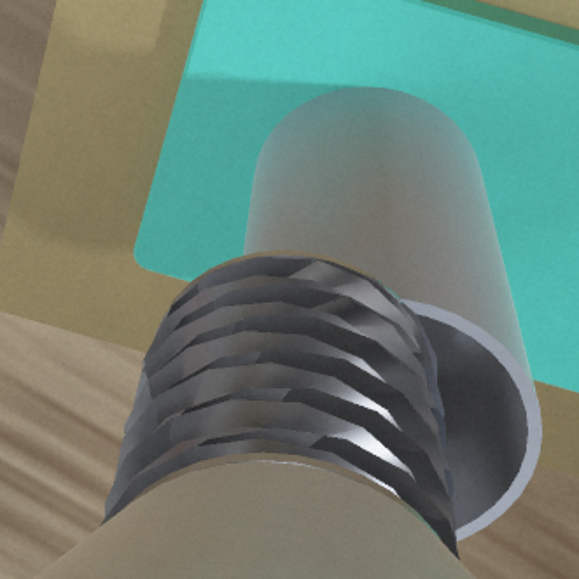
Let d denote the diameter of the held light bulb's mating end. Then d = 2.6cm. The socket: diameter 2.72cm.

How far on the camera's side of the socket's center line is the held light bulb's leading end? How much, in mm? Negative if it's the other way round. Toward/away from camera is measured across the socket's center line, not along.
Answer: 9.1
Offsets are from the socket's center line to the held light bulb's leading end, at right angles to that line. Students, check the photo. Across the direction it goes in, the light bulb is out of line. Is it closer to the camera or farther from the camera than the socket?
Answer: Closer
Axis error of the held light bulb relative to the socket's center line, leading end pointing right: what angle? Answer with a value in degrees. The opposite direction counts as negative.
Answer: 0
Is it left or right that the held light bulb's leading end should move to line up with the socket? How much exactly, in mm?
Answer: 8.1 mm right
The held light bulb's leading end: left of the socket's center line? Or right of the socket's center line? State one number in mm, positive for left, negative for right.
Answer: 8.1
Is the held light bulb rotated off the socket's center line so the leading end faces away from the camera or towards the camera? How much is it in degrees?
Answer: 3 degrees away
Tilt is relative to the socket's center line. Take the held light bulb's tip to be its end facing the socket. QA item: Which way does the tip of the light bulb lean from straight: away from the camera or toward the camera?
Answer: The tip leans 3° away from the camera.
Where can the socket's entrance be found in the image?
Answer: x=379, y=431
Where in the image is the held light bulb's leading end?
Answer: x=290, y=370
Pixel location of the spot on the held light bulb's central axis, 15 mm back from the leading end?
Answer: x=282, y=498
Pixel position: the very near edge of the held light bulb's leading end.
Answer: x=288, y=253
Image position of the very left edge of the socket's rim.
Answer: x=235, y=425
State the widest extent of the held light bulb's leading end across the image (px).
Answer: 265
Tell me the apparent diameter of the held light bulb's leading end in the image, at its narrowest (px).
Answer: 224
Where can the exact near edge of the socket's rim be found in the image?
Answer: x=381, y=309
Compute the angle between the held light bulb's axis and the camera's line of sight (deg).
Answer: 37
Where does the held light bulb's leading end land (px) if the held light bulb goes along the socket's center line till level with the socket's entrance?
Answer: x=291, y=347
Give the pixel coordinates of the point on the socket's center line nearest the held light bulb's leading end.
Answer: x=380, y=456
